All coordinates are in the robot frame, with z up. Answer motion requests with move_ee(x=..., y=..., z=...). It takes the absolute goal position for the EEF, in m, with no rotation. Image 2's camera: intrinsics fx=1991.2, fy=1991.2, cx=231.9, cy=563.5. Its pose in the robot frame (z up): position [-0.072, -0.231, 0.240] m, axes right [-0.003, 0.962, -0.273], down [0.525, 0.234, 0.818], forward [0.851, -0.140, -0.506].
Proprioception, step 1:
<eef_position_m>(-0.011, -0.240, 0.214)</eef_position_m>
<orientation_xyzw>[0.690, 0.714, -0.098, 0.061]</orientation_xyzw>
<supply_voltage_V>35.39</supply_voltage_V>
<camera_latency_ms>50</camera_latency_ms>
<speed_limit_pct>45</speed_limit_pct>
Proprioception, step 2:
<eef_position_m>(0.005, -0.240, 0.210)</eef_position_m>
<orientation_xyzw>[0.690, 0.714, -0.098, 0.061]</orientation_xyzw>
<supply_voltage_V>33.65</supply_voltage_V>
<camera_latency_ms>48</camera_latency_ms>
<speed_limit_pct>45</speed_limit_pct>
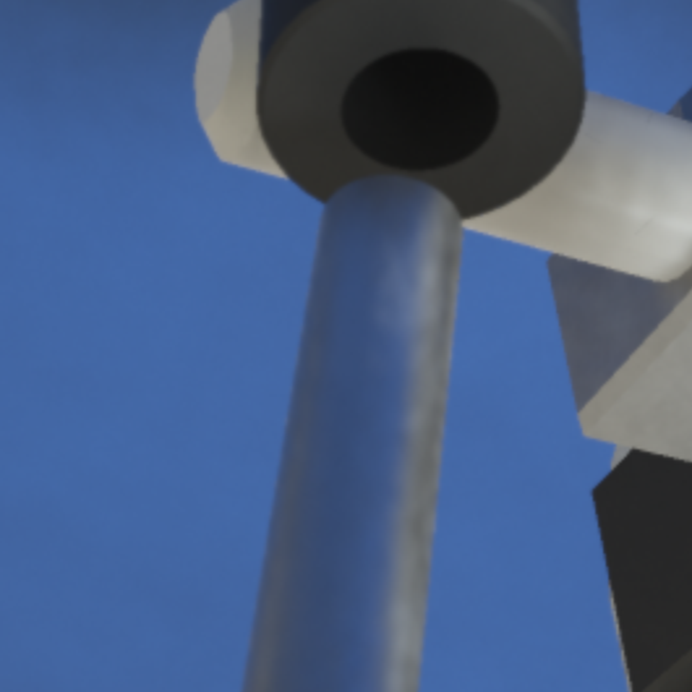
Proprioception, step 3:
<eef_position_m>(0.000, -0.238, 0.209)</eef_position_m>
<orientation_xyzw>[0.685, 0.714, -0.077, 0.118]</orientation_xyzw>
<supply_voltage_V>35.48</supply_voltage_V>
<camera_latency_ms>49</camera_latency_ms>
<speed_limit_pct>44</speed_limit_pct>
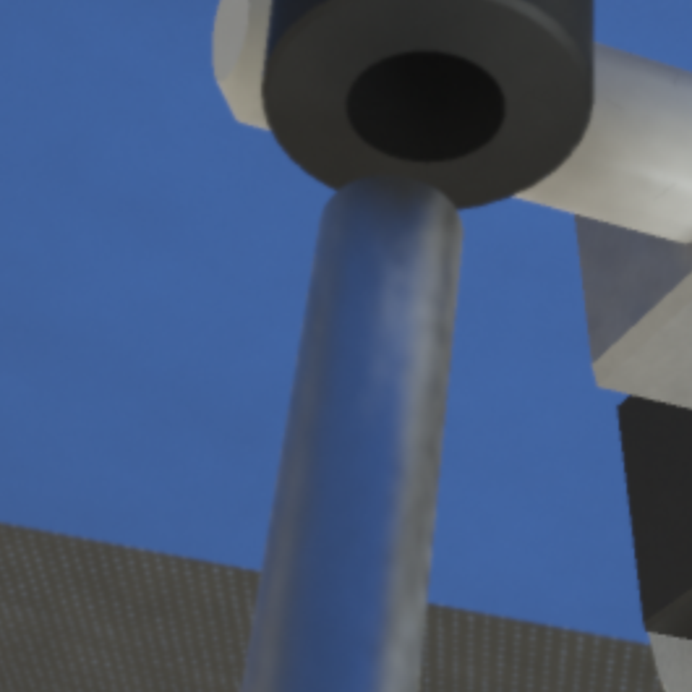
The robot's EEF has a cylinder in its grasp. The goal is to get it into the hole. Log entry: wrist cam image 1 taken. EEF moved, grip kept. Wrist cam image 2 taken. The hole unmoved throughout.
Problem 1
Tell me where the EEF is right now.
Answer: (0.000, -0.238, 0.209)

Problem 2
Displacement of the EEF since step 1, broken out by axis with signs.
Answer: (0.011, 0.002, -0.005)

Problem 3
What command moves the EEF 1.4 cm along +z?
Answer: move_ee(x=0.000, y=-0.238, z=0.223)

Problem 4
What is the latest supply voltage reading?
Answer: 35.48 V
